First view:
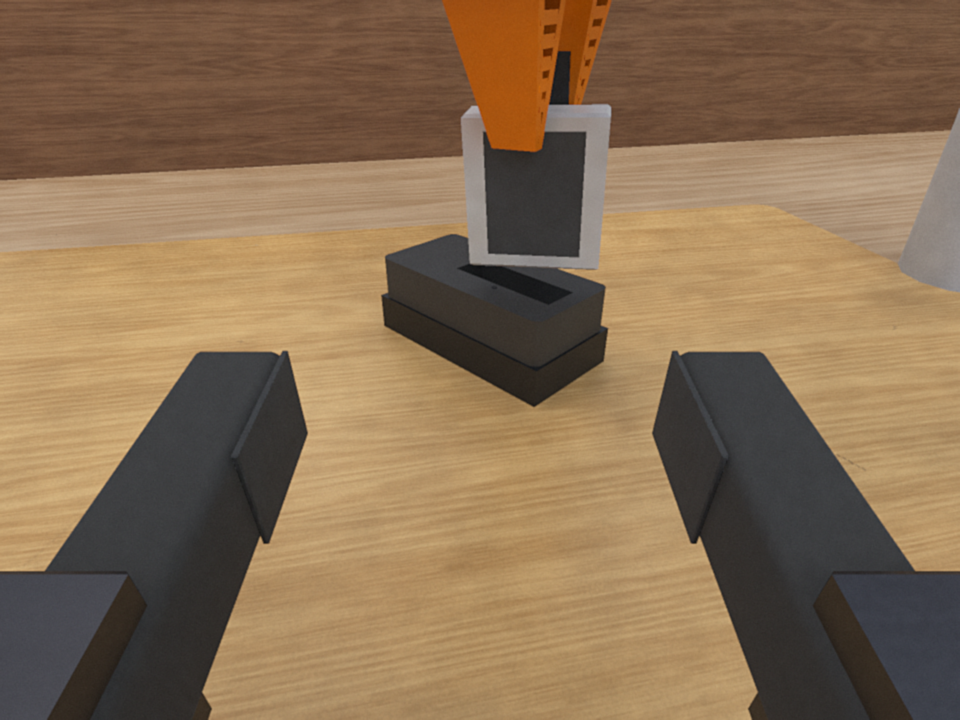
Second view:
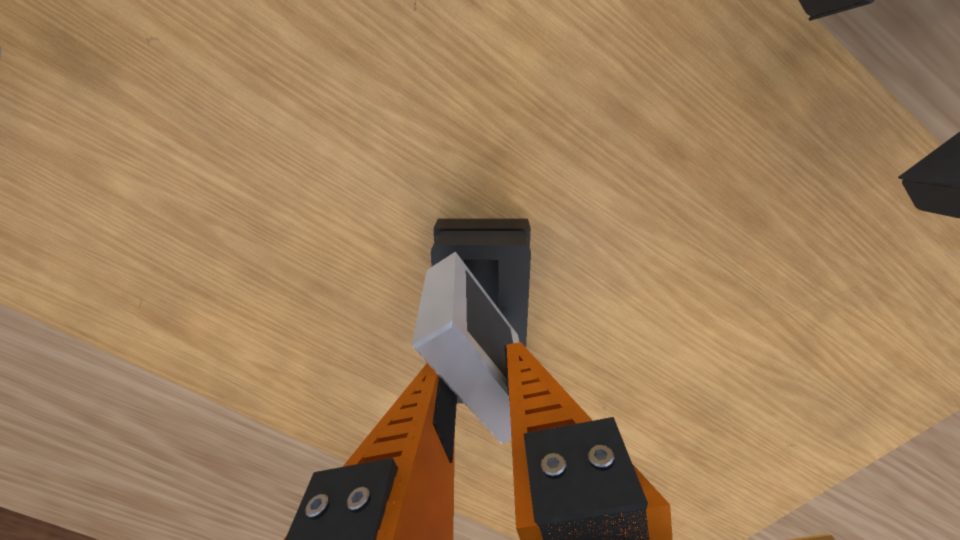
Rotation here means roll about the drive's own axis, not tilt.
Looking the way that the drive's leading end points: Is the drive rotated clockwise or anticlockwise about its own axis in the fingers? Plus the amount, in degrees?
19° anticlockwise

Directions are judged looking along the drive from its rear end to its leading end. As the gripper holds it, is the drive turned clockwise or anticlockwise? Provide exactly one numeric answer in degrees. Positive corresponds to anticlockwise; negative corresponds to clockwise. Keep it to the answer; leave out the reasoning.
19

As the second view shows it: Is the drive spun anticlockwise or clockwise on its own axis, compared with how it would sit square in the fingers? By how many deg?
19° anticlockwise
